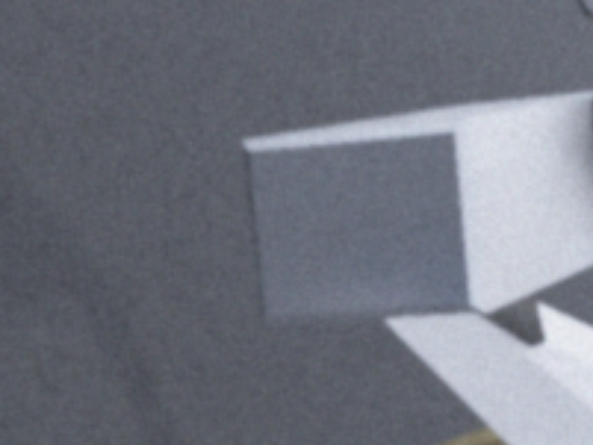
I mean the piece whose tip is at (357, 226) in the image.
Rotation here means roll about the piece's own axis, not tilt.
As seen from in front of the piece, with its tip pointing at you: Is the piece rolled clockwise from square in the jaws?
Yes
